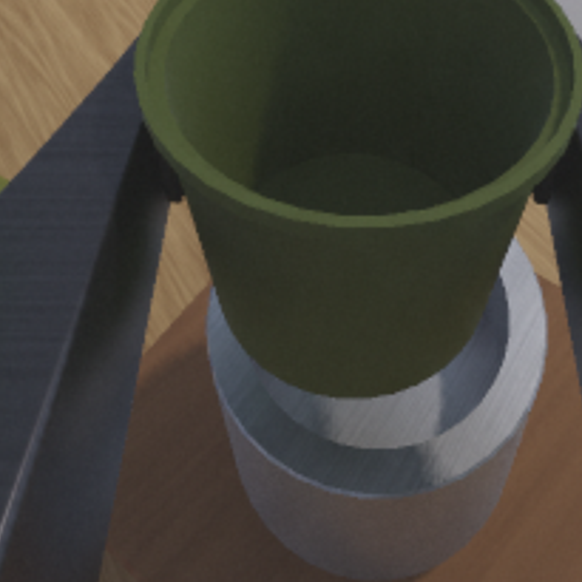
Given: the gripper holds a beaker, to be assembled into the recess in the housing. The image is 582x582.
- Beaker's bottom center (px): (352, 258)
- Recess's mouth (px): (376, 302)
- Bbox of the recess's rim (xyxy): [243, 190, 509, 448]
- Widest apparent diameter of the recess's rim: 267 px
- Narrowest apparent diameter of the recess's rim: 256 px
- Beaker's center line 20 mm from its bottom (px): (356, 156)
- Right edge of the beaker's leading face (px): (487, 263)
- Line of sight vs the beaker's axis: 33°
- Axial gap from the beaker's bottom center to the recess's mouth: 18 mm
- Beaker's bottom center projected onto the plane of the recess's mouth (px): (353, 325)
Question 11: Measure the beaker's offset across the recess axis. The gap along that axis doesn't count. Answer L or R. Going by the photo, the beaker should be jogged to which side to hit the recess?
R
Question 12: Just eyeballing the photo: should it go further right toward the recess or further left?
It should go further right.
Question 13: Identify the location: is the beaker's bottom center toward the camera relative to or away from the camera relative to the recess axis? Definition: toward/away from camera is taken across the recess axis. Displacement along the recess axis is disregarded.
Toward
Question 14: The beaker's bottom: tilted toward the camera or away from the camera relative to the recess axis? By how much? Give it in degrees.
3° toward
